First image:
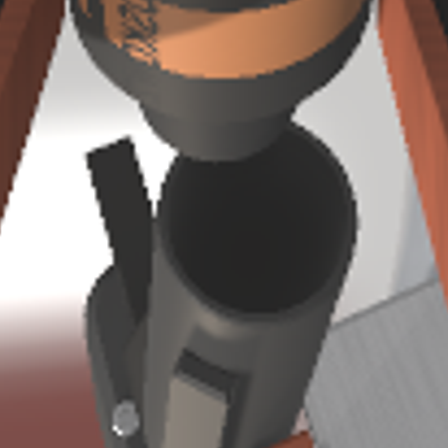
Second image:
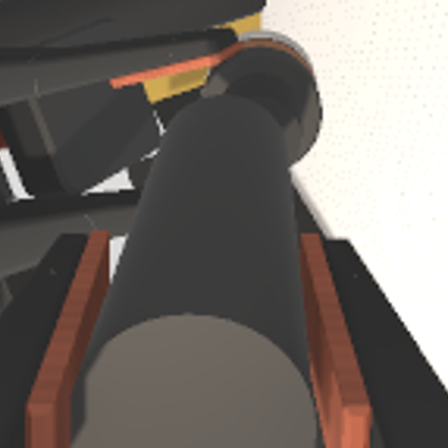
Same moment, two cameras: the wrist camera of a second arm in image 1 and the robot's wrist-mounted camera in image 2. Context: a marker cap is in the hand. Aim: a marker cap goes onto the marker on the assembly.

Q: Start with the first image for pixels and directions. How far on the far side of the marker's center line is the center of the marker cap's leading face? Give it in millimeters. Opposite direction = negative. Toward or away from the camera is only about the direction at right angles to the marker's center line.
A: -4
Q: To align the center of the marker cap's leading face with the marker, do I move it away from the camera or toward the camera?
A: Away
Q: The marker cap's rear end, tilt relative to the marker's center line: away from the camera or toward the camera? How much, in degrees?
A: 0°
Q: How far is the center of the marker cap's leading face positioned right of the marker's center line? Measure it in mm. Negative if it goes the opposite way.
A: 4
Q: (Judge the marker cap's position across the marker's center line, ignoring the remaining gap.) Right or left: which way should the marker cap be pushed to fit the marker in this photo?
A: It should be pushed to the left.
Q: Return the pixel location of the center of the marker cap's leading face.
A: (257, 212)
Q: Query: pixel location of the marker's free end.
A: (217, 134)
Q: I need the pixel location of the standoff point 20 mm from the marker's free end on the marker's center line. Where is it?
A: (215, 225)
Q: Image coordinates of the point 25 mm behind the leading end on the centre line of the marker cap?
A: (237, 312)
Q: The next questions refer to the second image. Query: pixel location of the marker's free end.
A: (258, 157)
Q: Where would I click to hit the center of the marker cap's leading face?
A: (223, 157)
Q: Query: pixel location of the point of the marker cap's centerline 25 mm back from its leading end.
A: (214, 235)
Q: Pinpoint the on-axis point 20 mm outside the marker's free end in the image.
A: (255, 205)
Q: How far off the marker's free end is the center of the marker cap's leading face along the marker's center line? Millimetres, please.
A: 7 mm
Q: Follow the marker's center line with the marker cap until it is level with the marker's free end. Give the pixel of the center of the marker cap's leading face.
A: (226, 142)
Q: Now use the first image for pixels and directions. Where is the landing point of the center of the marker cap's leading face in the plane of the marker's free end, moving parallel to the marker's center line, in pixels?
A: (260, 176)
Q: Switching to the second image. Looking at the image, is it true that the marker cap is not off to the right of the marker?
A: Yes
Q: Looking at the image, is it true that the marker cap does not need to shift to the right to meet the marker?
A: No
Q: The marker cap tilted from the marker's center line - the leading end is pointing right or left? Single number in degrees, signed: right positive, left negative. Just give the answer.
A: -1
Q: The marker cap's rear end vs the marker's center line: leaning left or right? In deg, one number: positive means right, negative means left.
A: 1
